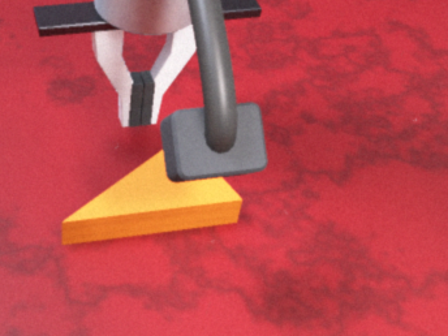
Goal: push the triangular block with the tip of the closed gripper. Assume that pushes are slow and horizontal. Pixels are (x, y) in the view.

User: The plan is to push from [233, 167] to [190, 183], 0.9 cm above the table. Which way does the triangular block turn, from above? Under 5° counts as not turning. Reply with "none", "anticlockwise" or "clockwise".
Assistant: none
